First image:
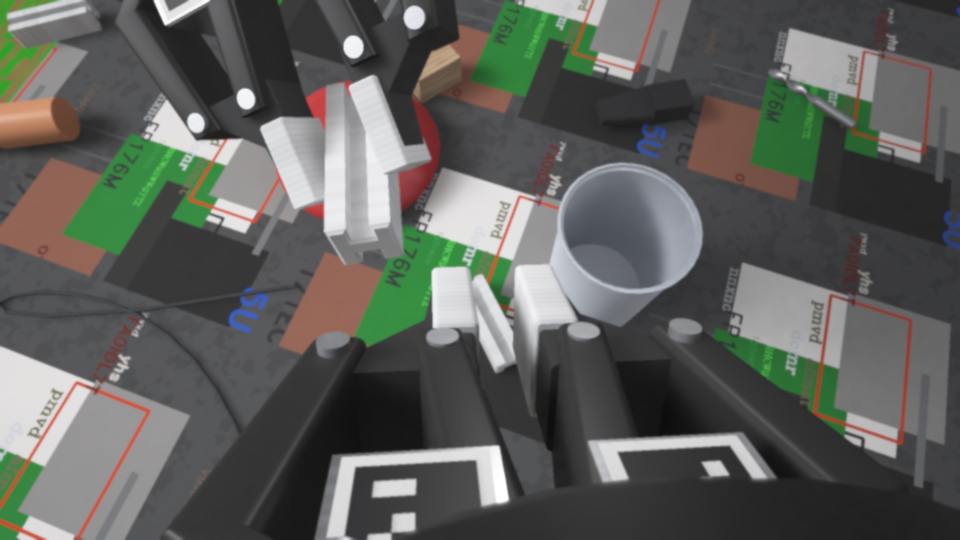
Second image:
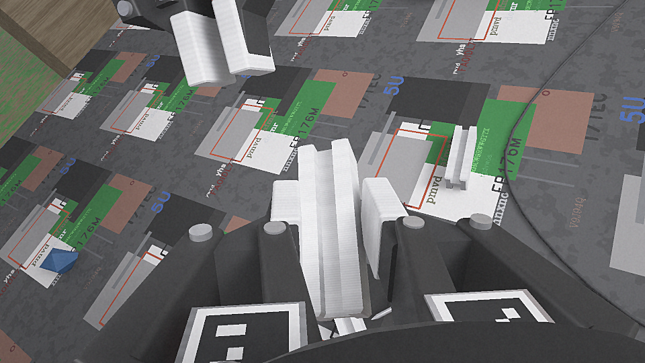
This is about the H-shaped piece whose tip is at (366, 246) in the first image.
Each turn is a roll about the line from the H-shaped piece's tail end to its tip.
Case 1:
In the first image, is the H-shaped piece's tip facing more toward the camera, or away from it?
toward
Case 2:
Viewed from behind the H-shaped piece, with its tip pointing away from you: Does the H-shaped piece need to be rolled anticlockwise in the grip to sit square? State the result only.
no
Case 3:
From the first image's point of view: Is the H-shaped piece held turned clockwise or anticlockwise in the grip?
clockwise
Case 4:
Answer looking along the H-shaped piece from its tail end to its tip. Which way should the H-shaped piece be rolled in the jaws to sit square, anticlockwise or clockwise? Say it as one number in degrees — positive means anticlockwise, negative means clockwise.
-18
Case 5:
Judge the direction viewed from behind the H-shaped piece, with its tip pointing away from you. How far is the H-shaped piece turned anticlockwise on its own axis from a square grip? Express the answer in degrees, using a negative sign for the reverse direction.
18
